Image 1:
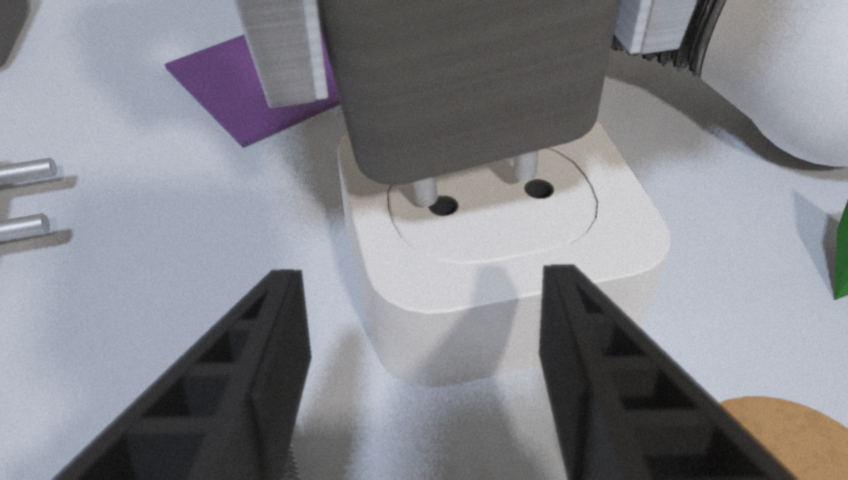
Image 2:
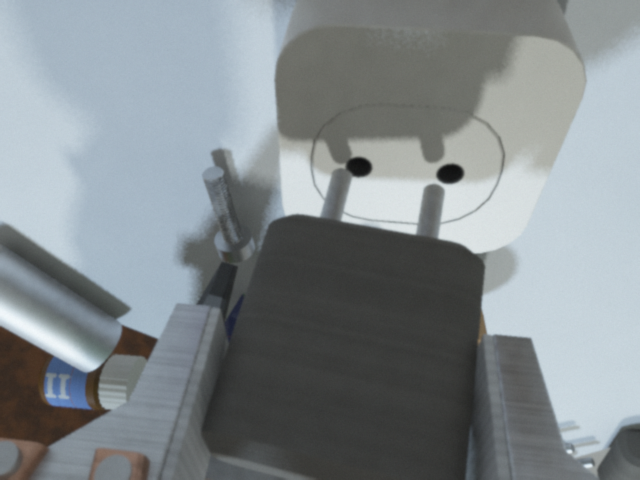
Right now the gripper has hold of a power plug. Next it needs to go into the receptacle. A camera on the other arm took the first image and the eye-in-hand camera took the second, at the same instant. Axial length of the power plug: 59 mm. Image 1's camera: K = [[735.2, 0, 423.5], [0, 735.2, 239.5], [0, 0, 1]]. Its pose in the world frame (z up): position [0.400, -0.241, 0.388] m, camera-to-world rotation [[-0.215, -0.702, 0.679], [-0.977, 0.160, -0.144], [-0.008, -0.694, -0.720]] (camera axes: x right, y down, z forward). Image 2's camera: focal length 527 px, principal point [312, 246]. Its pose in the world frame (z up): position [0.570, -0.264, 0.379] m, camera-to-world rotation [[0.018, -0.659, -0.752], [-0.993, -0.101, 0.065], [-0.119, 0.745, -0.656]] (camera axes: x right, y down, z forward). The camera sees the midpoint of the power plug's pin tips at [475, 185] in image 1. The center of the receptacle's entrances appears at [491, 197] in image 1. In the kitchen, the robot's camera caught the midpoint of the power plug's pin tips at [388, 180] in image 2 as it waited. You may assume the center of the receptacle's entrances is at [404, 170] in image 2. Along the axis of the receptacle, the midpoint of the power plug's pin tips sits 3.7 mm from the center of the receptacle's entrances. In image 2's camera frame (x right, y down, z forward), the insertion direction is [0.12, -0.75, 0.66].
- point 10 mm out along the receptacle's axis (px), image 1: [495, 156]
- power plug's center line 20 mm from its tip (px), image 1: [473, 114]
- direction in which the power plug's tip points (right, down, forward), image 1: [0.08, 0.51, 0.86]
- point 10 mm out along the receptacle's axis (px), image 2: [404, 203]
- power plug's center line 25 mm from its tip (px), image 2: [365, 288]
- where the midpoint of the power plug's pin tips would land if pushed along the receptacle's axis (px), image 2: [388, 169]
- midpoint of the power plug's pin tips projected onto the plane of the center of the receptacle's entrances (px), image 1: [474, 199]
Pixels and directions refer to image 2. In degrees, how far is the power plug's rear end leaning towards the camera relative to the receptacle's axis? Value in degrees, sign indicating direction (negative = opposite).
-11
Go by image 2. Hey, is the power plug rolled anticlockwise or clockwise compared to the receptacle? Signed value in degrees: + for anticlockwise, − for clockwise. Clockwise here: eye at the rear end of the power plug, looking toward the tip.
0
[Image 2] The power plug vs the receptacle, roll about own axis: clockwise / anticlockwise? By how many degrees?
0 degrees
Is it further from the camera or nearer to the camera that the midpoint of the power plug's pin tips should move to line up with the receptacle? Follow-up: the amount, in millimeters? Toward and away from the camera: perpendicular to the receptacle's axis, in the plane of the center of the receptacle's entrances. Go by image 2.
0.4 mm further
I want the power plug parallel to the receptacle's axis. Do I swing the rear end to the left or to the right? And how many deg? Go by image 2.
8 degrees right
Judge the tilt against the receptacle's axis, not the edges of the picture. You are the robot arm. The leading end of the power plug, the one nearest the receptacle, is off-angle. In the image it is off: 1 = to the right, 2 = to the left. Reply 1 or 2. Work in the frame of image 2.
1
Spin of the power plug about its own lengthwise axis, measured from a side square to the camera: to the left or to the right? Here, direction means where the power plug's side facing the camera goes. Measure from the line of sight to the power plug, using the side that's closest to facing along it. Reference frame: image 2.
left
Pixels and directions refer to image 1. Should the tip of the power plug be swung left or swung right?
It should be swung left.
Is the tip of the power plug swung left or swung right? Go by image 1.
It's swung right.
